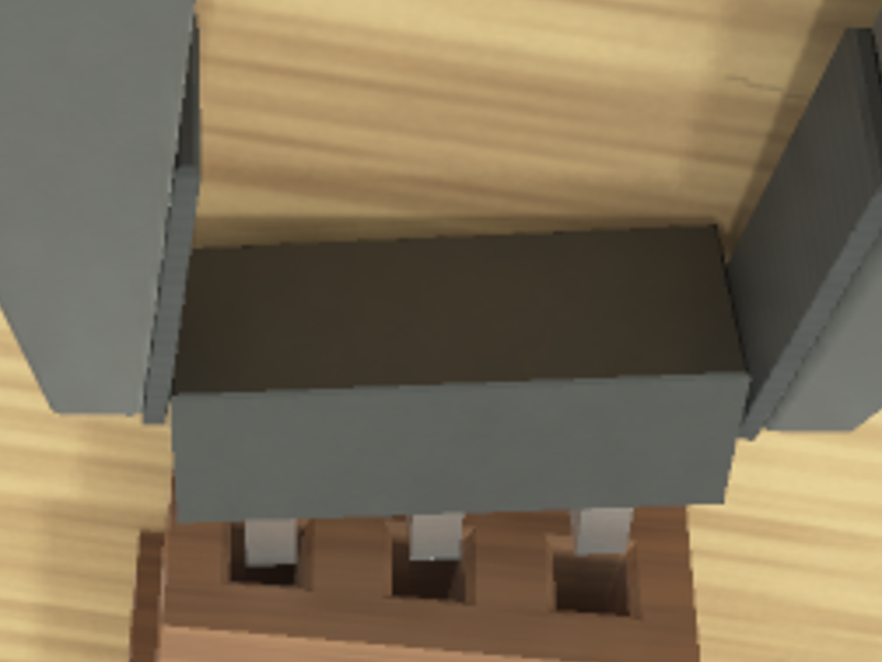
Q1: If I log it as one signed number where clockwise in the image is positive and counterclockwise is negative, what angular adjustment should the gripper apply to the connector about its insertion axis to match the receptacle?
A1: 4.3°
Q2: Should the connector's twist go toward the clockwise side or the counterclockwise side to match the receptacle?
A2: clockwise
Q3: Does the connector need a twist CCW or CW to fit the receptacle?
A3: It needs a 4.3° twist CW.
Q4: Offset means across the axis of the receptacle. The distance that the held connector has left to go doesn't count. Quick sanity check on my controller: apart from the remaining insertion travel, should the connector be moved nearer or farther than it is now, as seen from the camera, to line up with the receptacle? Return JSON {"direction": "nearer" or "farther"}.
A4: {"direction": "nearer"}
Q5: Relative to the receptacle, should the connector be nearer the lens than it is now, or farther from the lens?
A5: Nearer
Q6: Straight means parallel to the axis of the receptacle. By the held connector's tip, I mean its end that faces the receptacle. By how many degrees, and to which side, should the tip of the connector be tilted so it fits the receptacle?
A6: 6.1° to the left
